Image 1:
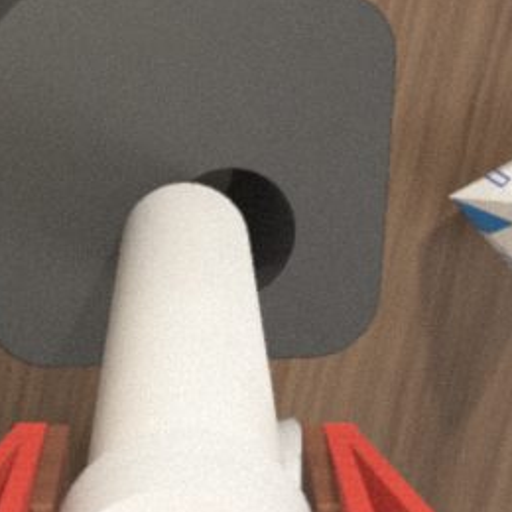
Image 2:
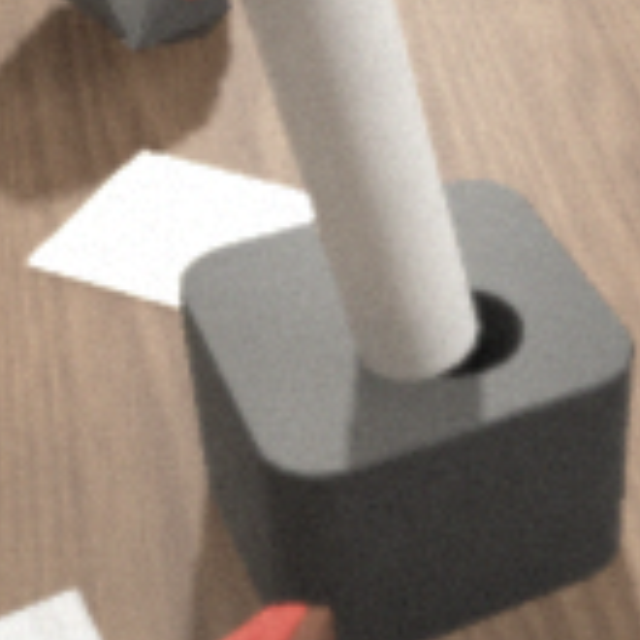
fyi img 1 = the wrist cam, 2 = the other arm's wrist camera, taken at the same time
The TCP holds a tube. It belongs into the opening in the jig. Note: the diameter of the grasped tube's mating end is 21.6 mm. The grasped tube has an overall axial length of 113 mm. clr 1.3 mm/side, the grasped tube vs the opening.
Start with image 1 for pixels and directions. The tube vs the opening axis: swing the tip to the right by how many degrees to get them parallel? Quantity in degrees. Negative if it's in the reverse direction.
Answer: -10

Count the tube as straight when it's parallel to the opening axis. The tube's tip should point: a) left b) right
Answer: a

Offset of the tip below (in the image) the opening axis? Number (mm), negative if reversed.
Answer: 0

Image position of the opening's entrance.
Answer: (228, 234)

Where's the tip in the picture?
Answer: (185, 242)

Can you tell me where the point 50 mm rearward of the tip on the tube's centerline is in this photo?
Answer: (185, 353)

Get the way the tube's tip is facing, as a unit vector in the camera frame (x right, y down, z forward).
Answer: [0.00, -0.21, 0.98]

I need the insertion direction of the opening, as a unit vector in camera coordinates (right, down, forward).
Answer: [-0.18, -0.21, 0.96]

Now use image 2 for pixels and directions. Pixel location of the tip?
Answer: (418, 338)

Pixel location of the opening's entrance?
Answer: (458, 331)

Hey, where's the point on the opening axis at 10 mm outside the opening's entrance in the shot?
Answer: (457, 289)

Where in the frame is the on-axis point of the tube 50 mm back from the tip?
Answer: (355, 127)

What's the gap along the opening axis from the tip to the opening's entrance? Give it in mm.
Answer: 2 mm

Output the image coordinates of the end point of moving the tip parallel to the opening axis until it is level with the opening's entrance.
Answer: (418, 346)

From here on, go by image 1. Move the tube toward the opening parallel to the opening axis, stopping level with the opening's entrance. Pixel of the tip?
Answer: (183, 239)

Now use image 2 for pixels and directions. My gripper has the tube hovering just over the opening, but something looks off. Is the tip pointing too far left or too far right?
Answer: Too far right.
